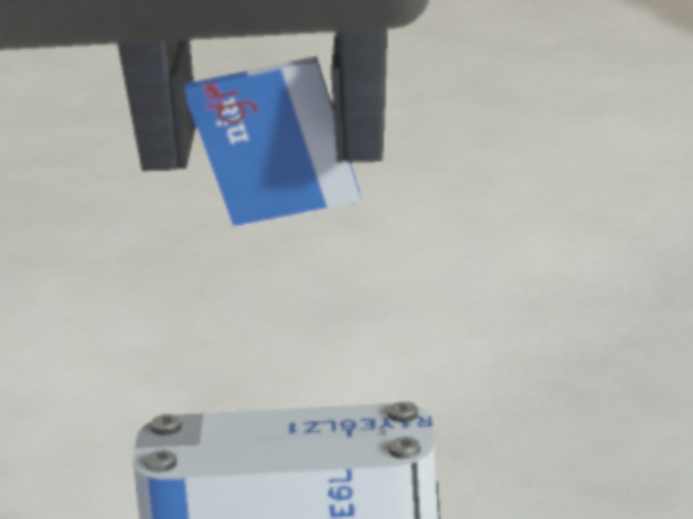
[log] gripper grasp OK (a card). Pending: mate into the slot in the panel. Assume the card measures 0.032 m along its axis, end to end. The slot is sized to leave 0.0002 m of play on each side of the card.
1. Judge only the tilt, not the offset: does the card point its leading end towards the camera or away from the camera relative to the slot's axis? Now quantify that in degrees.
away, 14°

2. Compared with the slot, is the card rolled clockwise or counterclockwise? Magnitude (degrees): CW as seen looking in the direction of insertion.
clockwise, 1°

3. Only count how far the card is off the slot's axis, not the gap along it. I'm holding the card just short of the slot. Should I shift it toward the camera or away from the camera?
I should shift it toward the camera.

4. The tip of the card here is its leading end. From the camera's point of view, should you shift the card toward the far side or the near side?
The near side

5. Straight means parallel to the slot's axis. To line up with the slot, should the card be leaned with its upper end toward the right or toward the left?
Its upper end should be leaned toward the right.

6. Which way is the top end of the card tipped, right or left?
It's tipped left.

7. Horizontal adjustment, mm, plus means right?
1.3 mm
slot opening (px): (321, 435)
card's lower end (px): (297, 212)
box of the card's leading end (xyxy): [233, 195, 361, 228]
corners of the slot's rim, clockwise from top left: (257, 435), (385, 428), (385, 434), (257, 441)
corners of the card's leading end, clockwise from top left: (234, 221), (361, 195), (361, 202), (233, 228)
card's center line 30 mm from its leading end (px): (252, 81)
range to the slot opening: 49.2 cm
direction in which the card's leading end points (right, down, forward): [0.21, 0.73, 0.65]
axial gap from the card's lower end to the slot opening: 45.6 mm
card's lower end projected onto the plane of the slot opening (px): (314, 432)
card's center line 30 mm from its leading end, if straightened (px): (285, 56)
